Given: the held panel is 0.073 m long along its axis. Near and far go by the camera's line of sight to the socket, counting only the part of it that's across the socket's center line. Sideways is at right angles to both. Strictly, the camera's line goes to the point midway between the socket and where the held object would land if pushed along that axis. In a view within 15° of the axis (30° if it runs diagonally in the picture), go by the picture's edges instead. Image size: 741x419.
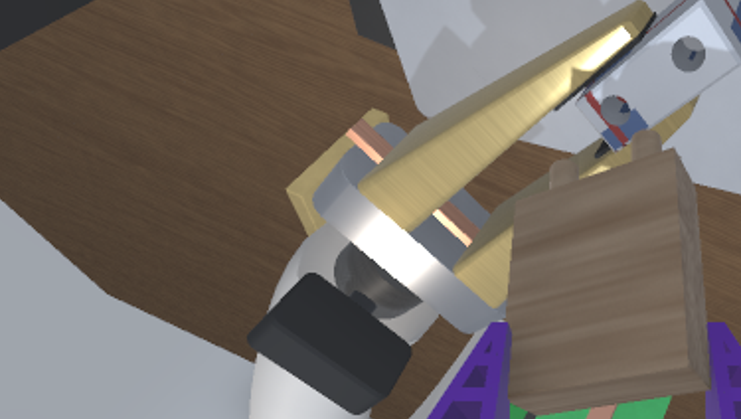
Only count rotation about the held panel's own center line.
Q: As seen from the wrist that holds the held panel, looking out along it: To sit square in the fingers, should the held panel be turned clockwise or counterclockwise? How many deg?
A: clockwise, 26.3°
